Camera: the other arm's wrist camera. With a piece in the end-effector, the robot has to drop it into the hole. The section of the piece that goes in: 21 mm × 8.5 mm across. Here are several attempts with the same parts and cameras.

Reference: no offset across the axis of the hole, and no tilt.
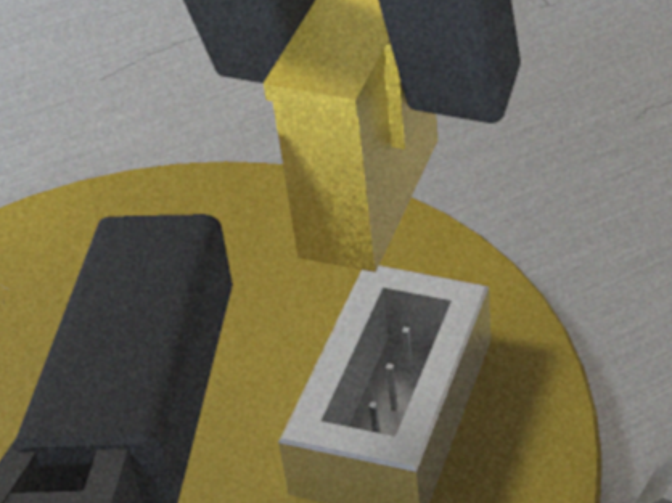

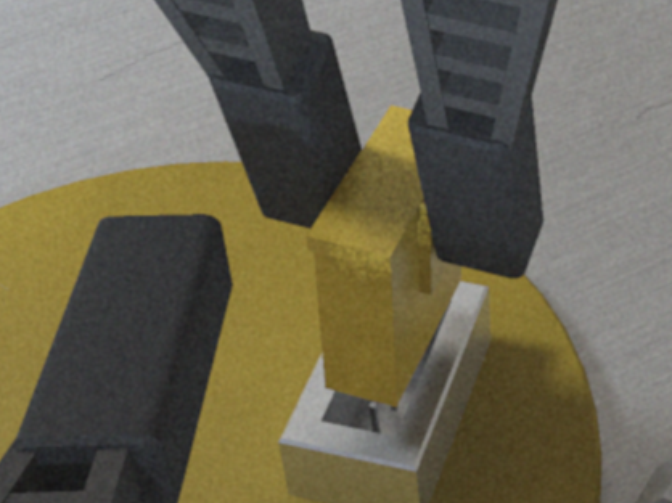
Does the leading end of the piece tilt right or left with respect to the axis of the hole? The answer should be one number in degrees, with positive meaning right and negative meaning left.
-3

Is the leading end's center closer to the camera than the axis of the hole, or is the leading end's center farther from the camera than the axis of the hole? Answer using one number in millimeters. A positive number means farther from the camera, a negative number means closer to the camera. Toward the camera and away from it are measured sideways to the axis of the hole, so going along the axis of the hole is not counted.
-2.5

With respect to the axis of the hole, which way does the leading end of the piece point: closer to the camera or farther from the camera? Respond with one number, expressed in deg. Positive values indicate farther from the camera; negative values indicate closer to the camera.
-2

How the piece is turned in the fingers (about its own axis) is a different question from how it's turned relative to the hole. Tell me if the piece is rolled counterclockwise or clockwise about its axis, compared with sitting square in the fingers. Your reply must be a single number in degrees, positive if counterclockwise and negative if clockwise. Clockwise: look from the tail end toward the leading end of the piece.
0

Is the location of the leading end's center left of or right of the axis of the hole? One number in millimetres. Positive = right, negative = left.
1.2
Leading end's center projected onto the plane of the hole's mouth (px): [400, 373]

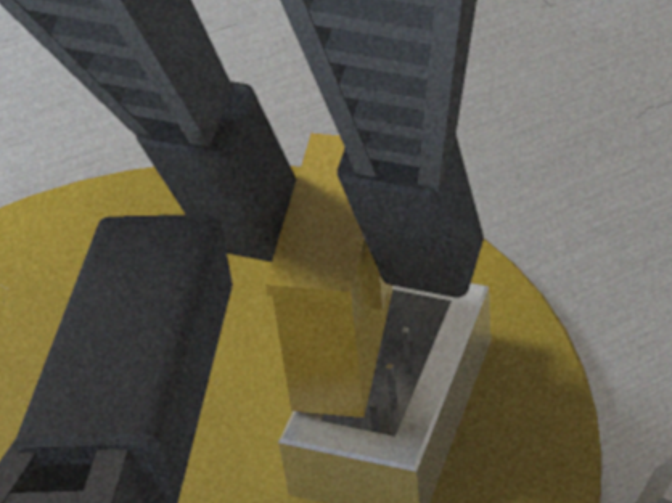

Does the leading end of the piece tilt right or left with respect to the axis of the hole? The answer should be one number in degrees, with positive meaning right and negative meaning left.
-1

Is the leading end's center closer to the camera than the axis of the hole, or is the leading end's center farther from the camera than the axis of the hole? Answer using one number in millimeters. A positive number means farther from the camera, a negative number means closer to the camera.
2.7

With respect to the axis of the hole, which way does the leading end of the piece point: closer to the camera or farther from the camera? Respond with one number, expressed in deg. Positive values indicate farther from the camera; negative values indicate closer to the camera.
4

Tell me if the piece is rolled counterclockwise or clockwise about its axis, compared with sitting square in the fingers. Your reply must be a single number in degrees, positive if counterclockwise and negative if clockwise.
9

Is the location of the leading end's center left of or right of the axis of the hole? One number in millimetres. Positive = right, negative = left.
-4.9
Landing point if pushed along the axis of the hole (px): [346, 347]

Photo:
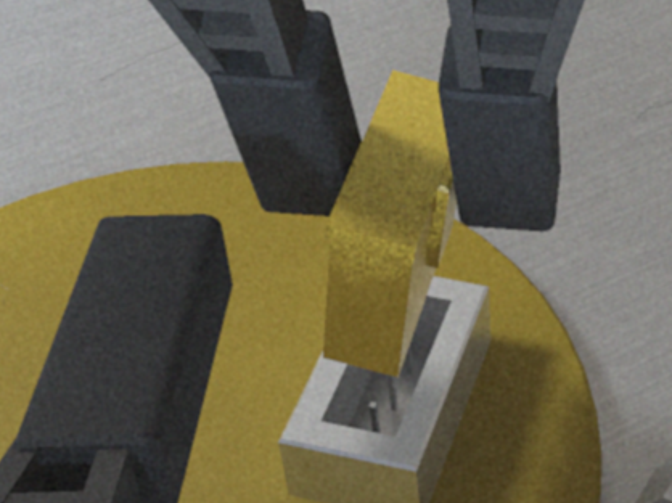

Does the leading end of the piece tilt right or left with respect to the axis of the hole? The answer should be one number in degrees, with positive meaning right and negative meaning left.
-7

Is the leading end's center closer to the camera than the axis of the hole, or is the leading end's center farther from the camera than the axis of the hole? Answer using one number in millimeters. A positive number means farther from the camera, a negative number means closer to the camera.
-1.7

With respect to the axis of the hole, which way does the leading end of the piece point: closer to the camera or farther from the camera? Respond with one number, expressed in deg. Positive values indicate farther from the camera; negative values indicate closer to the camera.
7

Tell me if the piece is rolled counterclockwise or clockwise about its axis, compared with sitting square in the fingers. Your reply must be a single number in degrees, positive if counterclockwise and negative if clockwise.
-7

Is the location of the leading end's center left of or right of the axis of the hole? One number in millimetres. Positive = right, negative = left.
0.7
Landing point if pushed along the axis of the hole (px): [395, 368]
